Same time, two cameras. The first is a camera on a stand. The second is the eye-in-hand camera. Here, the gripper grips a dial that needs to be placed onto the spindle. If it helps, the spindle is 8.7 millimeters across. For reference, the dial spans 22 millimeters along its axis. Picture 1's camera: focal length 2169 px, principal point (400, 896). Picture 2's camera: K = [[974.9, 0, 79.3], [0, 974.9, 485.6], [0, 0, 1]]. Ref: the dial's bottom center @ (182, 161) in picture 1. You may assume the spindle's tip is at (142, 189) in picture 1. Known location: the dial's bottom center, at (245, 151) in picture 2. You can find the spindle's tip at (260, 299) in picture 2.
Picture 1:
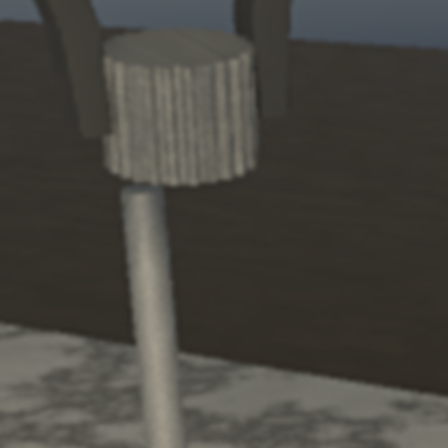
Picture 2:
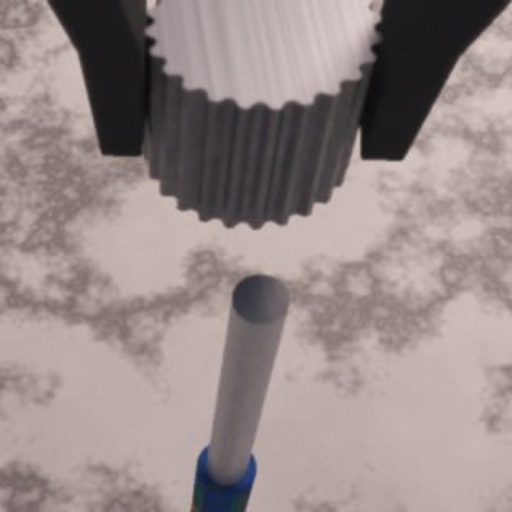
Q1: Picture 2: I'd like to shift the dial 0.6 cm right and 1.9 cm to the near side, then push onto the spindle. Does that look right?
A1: Not yet. Tilt the dial's top 6 degrees to the near side, pivoting on its bottom. Then make that move, and push it straight on.
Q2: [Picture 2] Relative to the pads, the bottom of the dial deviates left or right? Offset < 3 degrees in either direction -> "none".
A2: none
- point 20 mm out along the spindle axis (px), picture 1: (132, 87)
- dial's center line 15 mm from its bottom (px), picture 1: (177, 82)
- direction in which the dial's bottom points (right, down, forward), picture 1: [0.00, 0.81, 0.58]
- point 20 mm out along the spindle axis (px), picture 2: (277, 218)
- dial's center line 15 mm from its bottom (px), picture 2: (257, 67)
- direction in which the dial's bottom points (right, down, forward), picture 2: [0.05, 0.45, 0.89]
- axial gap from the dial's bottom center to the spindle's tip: 0.9 cm
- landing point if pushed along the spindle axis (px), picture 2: (240, 187)
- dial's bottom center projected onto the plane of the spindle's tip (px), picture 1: (186, 205)
